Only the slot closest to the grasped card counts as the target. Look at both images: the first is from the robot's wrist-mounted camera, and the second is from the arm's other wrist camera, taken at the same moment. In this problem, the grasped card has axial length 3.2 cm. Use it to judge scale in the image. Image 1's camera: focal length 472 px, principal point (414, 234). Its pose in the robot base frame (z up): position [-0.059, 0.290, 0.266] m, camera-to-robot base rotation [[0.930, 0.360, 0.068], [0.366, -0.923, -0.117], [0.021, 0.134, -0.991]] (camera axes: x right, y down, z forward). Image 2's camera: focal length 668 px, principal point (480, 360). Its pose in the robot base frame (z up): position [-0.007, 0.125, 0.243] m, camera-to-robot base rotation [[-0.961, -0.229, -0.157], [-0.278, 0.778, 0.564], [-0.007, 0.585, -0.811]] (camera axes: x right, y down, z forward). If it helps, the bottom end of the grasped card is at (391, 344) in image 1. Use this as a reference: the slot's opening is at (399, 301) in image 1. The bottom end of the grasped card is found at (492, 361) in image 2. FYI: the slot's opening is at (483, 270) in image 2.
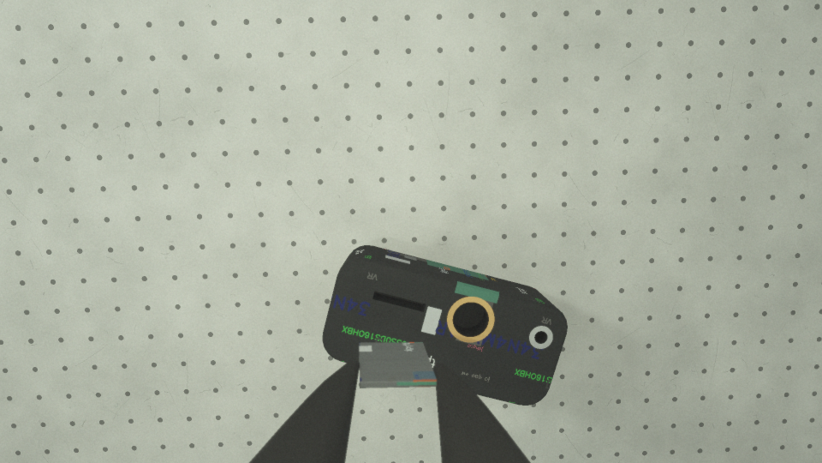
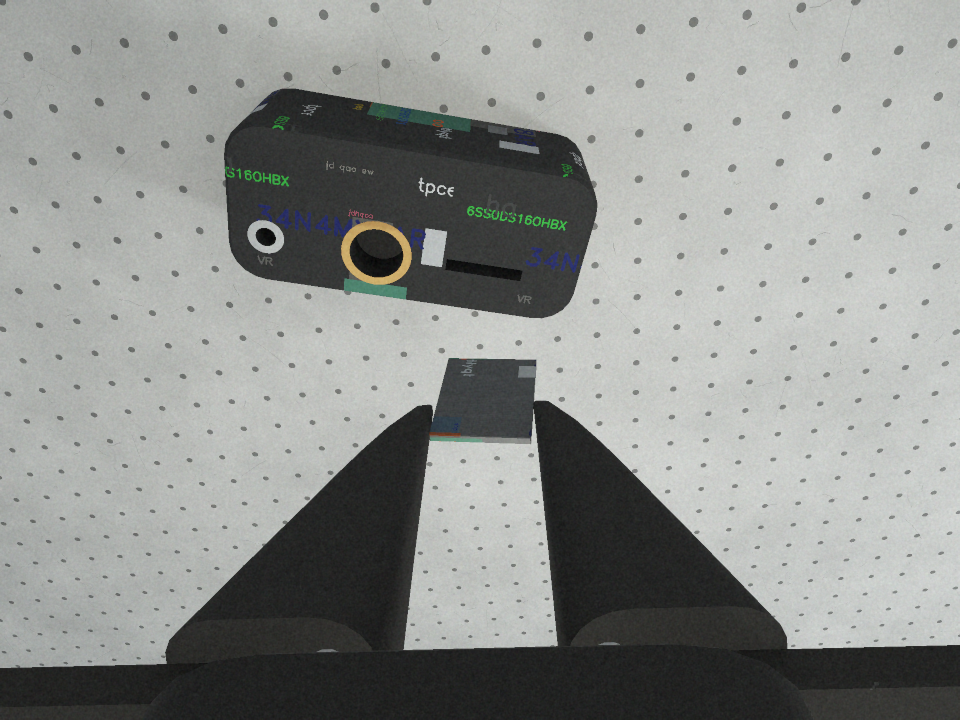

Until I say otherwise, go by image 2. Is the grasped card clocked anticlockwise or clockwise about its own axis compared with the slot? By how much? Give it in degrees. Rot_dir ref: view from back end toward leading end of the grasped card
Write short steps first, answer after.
Across its leading end, its midline runs from (449, 360) to (536, 362)
Matched to the slot, that would run from (449, 352) to (535, 370)
So it's rolled about 13° anticlockwise
Answer: 13 degrees anticlockwise
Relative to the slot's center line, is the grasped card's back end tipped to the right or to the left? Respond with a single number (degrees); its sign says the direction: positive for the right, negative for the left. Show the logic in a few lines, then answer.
Leading end at (492, 361)
30 mm back along its center line: (480, 434)
If it were straight, that would be at (493, 436)
The difference has a component of 12.9 px to the left
At about 4.23 px/mm, that's 12.9 / 4.23 = 3.0 mm
Its back end leans asin(3.0 / 30) = 6° that way, so its leading end points to the right
Answer: -6
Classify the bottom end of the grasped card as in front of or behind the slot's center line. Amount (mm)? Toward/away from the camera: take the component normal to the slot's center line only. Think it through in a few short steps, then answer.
Image 2: leading end at (492, 361), slot at (483, 270)
Image 1: leading end at (391, 344), slot at (399, 301)
Let g be the gap along the axis, d the offset away from image 2's camera, and s the offset to the right in image 2
s ≈ 2.4 mm
In image 2 it looks 24.7 mm out along the axis: 0.47 g + 0.88 d - 0.01 s = 24.7
In image 1 it looks 16.2 mm out along the axis: 0.27 g - 0.96 d - 0.04 s = 16.2
Solving: g = 55.3 mm, d = -1.4 mm
Answer: 1.4 mm in front
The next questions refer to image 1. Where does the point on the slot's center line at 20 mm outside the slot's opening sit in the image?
(398, 313)
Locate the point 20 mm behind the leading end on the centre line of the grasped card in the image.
(395, 367)
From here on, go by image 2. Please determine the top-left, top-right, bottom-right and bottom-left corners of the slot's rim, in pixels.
(446, 258), (522, 270), (520, 281), (445, 269)
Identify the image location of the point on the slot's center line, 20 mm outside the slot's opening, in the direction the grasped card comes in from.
(483, 300)
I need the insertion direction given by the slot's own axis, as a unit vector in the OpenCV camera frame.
[0.01, -0.59, 0.81]
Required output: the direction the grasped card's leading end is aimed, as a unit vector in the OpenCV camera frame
[0.11, -0.57, 0.81]
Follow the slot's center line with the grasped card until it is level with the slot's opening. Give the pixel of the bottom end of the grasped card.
(491, 266)
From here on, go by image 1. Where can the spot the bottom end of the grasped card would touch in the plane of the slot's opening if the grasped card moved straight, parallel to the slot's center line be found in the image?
(394, 304)
